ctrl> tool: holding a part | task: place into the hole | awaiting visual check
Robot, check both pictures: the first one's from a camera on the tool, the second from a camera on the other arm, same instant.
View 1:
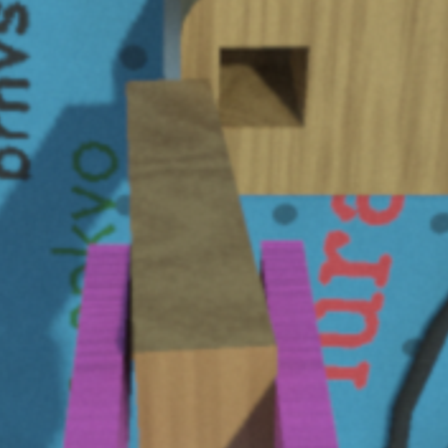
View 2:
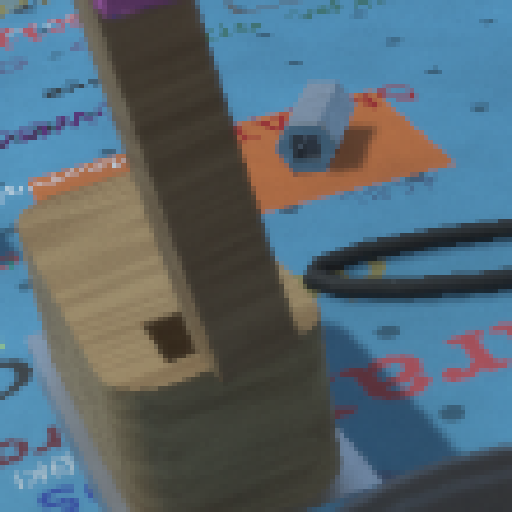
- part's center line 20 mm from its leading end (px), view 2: x=203, y=218
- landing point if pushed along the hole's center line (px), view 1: x=169, y=111
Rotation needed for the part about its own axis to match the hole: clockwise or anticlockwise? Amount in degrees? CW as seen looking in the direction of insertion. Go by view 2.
1.5° clockwise
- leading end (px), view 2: x=247, y=346
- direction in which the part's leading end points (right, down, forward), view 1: [-0.04, -0.45, 0.89]
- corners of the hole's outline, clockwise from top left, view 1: x=219, y=47, x=309, y=47, x=303, y=128, x=217, y=128
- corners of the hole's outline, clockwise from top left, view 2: x=142, y=324, x=221, y=297, x=251, y=334, x=167, y=362
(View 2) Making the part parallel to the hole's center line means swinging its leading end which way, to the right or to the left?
left
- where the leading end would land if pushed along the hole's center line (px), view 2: x=250, y=363
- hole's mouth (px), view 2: x=195, y=328
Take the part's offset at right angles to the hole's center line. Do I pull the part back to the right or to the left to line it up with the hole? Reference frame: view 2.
left
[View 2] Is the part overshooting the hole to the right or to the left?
right
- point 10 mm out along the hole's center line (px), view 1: x=266, y=119
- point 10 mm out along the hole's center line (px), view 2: x=183, y=268
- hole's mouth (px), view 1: x=262, y=88
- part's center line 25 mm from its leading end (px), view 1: x=177, y=185
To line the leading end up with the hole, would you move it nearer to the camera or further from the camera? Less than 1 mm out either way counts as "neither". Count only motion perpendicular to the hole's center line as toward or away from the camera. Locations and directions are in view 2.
further
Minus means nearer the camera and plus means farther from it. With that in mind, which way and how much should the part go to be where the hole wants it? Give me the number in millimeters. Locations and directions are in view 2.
+12.1 mm
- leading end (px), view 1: x=169, y=119
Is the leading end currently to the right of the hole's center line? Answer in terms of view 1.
no
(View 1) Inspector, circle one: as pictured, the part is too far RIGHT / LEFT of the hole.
Left
